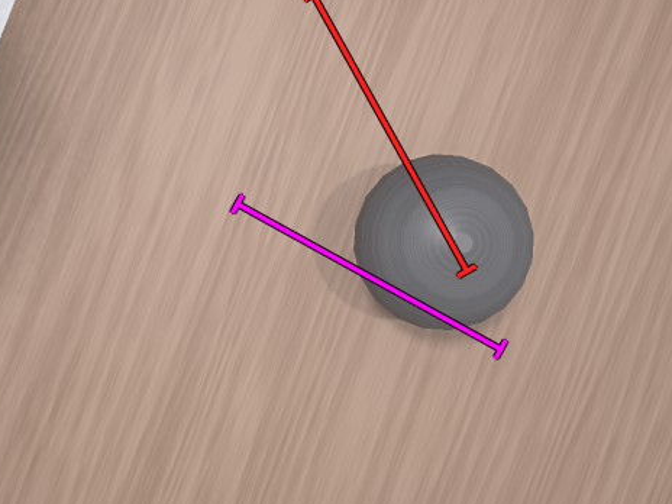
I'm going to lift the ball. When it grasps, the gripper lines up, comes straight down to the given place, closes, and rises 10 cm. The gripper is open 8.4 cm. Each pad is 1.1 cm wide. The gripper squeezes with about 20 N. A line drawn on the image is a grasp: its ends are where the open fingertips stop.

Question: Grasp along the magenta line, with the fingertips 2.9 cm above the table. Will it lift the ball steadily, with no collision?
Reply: No.
